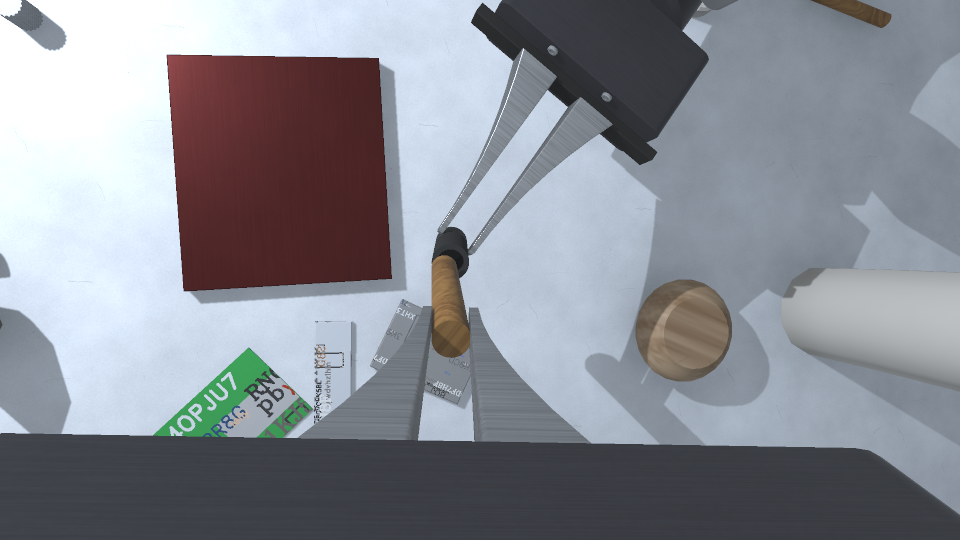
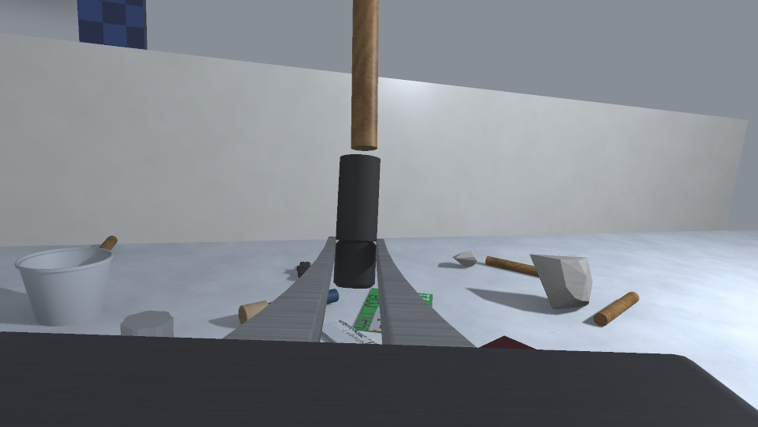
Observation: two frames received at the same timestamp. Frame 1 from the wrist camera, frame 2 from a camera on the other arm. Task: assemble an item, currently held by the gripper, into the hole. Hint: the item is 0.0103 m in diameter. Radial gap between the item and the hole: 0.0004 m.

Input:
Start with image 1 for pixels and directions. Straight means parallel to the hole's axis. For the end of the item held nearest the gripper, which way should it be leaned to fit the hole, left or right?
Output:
left

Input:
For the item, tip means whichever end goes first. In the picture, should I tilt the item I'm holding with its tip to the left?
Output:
No

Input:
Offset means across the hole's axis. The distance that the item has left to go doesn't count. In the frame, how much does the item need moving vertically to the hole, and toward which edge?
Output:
1.1 mm, toward the top edge

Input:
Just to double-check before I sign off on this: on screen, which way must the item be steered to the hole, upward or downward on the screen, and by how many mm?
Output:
Upward, 1.1 mm

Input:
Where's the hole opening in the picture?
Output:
(450, 262)

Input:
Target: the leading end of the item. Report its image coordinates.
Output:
(444, 267)

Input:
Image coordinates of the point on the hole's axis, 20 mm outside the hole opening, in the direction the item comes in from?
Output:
(449, 273)

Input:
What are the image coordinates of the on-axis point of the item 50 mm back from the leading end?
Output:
(447, 303)

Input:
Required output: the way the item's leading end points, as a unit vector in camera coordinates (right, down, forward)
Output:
[-0.09, -0.23, 0.97]

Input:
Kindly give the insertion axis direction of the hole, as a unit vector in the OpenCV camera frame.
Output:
[-0.04, -0.23, 0.97]

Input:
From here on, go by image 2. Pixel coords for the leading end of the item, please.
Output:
(364, 148)

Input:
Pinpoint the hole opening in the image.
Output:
(360, 158)

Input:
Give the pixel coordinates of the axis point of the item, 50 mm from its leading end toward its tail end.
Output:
(365, 23)

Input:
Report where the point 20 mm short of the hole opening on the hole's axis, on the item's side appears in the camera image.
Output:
(362, 107)

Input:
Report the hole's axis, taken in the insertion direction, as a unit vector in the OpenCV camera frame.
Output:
[-0.04, 1.00, -0.08]

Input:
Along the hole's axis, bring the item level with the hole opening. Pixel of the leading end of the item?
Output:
(363, 160)

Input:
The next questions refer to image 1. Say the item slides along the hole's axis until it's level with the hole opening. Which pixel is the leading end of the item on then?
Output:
(444, 265)
